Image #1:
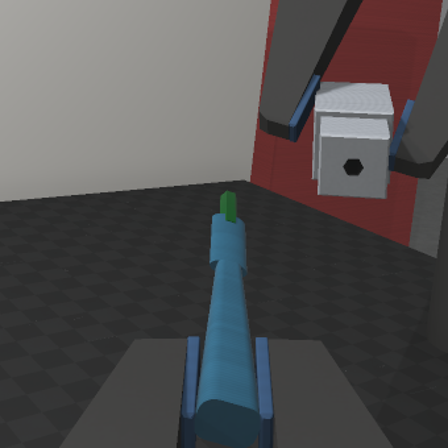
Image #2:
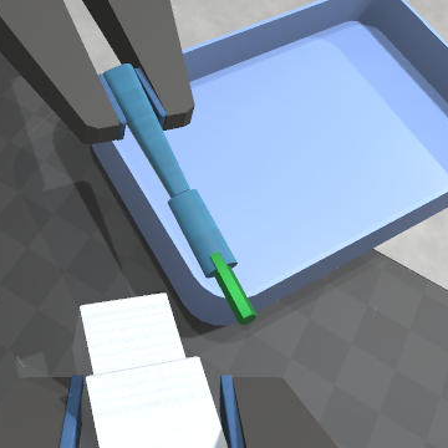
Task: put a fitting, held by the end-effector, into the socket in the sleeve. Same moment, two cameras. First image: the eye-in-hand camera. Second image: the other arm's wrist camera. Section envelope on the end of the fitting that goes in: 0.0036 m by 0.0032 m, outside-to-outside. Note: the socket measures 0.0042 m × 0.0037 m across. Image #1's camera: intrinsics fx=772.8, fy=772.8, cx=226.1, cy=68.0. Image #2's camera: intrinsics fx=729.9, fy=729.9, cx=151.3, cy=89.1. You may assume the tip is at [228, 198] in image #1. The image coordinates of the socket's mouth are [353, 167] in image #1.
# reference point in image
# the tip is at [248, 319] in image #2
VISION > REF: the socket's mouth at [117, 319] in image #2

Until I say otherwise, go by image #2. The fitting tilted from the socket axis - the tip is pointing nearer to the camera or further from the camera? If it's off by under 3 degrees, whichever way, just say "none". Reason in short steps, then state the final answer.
Tip at [248, 319]
50 mm back along its center line: [144, 126]
If it were straight, that would be at [172, 121]
The difference has a component of 5.4 px nearer to the camera
At about 2.9 px/mm, that's 5.4 / 2.9 = 1.9 mm
Its rear end leans asin(1.9 / 50) = 2° that way, so its tip points further from the camera
Answer: none
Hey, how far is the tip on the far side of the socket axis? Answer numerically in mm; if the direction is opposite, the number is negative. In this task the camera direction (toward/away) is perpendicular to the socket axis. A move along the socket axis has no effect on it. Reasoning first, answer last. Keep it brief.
Image #2: tip at [248, 319], socket at [117, 319]
Image #1: tip at [228, 198], socket at [353, 167]
Let g be the gap along the axis, d the offset away from image #2's camera, and s the offset to the right in image #2
s ≈ 21.1 mm
In image #2 it looks -6.1 mm out along the axis: 0.89 g - 0.46 d + 0.04 s = -6.1
In image #1 it looks 5.7 mm out along the axis: 0.36 g + 0.85 d - 0.39 s = 5.7
Solving: g = 0.5 mm, d = 16.2 mm
Answer: 16.2
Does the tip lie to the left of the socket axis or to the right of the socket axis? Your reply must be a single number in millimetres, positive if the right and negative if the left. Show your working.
Tip at [248, 319], socket at [117, 319]
Gap along the axis ≈ 0.4 mm
Pushed straight in, it lands at [249, 321]
Its miss has a component of 124.1 px to the right
Scale that way ≈ 5.88 px/mm
Offset = 124.1 / 5.88 = 21.1 mm
Answer: 21.1
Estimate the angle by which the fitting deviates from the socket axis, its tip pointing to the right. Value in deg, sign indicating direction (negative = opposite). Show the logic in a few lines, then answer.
Tip at [248, 319]
50 mm back along its center line: [144, 126]
If it were straight, that would be at [172, 121]
The difference has a component of 28.7 px to the left
At about 4.44 px/mm, that's 28.7 / 4.44 = 6.5 mm
Its rear end leans asin(6.5 / 50) = 7° that way, so its tip points to the right
Answer: 7
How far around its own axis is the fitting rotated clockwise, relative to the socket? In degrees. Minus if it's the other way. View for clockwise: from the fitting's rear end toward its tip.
18
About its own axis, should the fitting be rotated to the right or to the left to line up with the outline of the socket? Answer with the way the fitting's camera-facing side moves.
right
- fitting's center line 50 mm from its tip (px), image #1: [227, 340]
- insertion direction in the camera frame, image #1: [0.14, -0.24, 0.96]
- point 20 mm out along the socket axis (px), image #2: [93, 220]
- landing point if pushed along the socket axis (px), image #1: [229, 197]
